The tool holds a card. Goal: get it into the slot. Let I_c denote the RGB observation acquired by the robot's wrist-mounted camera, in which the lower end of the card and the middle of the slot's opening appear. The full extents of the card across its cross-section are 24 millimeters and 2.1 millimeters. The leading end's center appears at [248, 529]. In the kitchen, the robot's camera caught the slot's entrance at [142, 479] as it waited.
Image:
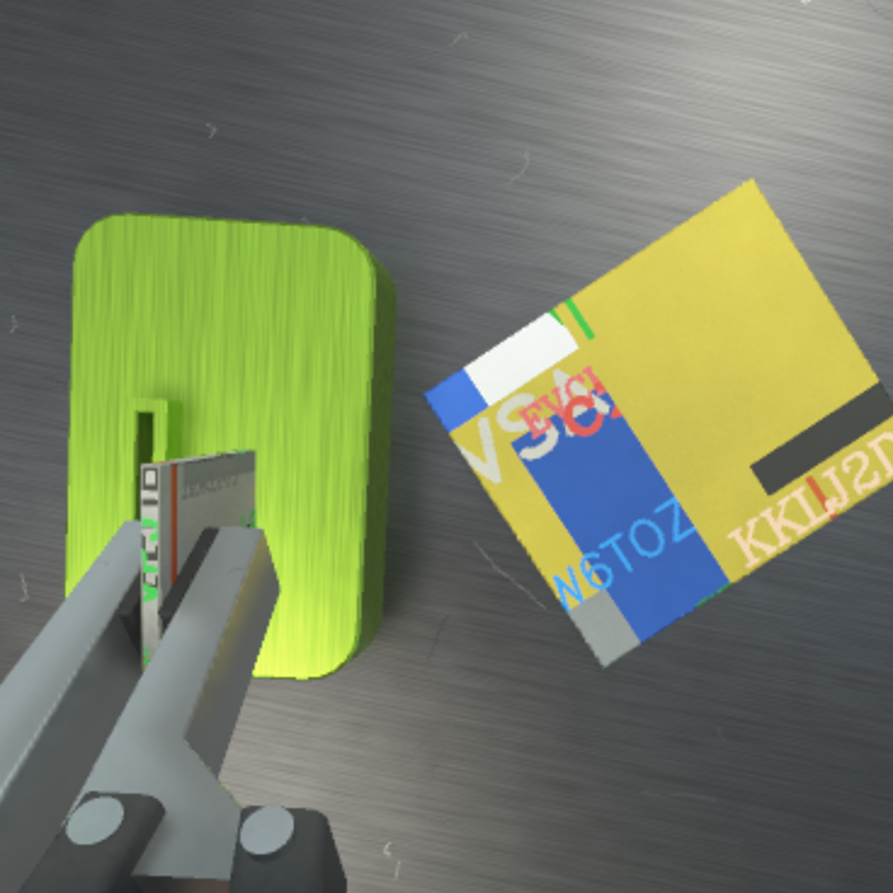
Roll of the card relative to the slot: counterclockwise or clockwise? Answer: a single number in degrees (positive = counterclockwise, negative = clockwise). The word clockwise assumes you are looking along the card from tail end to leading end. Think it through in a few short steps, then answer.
Across its leading end, its midline runs from [248, 607] to [249, 449]
Matched to the slot, that would run from [248, 607] to [249, 449]
So it's rolled about 0°
Answer: 0

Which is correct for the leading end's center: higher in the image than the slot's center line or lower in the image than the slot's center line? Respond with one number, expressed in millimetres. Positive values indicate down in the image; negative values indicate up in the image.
+9.5

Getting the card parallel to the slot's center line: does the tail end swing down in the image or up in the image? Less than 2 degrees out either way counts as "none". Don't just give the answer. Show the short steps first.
Leading end at [248, 529]
30 mm back along its center line: [158, 567]
If it were straight, that would be at [144, 547]
The difference has a component of 21.0 px down in the image
At about 8.63 px/mm, that's 21.0 / 8.63 = 2.4 mm
Its tail end leans asin(2.4 / 30) = 5° that way, so its leading end points up in the image
Answer: up

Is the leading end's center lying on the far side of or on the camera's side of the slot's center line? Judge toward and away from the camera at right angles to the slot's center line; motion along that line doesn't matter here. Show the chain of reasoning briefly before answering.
Leading end at [248, 529], slot at [142, 479]
Gap along the axis ≈ 29.4 mm
Pushed straight in, it lands at [312, 518]
Its miss has a component of 164.8 px towards the camera
Scale that way ≈ 5.45 px/mm
Offset = 164.8 / 5.45 = 30.2 mm
Answer: camera's side

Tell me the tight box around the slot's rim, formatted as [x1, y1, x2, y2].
[133, 412, 152, 547]

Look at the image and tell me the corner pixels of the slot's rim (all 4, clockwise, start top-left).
[137, 412], [152, 413], [148, 547], [133, 546]

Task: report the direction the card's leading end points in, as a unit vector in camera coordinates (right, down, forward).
[-0.06, -0.14, 0.99]
